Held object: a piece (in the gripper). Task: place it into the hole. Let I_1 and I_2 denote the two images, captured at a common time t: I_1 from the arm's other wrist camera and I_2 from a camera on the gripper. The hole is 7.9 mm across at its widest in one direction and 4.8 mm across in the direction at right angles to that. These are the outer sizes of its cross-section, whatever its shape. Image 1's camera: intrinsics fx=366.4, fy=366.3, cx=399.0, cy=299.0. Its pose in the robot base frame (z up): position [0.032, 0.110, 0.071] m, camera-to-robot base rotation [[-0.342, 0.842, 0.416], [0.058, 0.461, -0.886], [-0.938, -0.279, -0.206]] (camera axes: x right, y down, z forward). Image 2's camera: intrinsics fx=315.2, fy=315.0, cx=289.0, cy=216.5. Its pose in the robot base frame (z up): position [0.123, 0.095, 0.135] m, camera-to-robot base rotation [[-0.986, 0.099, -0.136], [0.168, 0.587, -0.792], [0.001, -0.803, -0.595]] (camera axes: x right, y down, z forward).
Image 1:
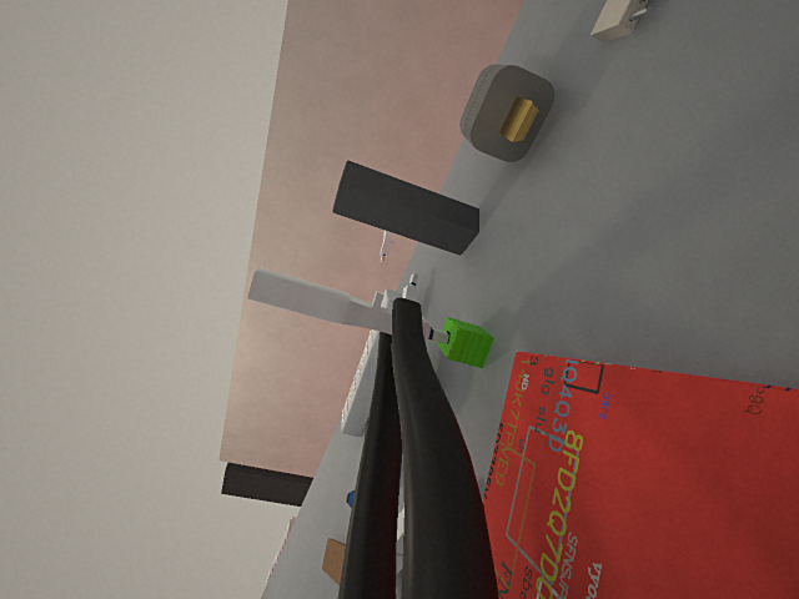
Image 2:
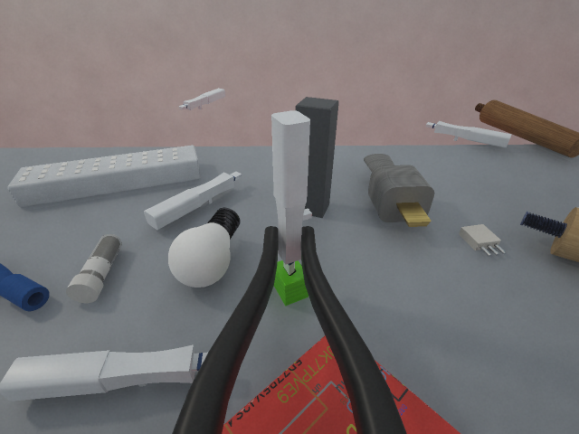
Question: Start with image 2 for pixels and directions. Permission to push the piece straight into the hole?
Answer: Yes. It's lined up and straight, so push it straight in.
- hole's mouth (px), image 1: [447, 336]
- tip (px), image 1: [446, 337]
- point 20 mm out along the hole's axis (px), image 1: [402, 324]
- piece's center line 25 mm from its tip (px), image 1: [390, 321]
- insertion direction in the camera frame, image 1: [0.94, 0.28, 0.21]
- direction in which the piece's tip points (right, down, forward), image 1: [0.94, 0.28, 0.21]
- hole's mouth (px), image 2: [290, 269]
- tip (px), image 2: [289, 269]
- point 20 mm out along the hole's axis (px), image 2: [290, 240]
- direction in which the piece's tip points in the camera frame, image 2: [0.00, 0.80, 0.59]
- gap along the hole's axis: 0.2 mm
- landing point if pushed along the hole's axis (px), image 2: [289, 269]
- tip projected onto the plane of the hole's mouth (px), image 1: [446, 337]
